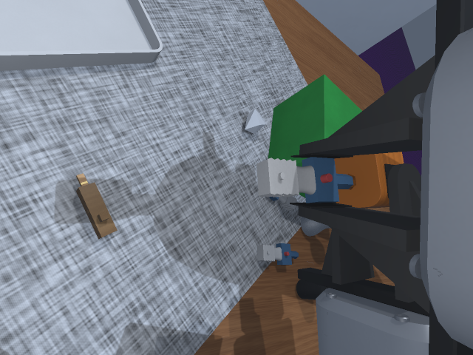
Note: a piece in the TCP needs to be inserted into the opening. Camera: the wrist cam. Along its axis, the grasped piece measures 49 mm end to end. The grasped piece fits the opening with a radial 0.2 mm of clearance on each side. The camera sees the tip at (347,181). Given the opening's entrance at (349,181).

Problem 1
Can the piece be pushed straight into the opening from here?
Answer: Yes. It's lined up and straight, so push it straight in.
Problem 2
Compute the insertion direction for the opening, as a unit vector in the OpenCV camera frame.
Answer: [0.87, 0.04, 0.48]
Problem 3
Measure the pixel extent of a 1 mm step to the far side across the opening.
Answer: 1.8
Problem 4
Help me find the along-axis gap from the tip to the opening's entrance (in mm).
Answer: 1 mm
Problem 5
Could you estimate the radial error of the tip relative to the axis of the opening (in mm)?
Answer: 0 mm
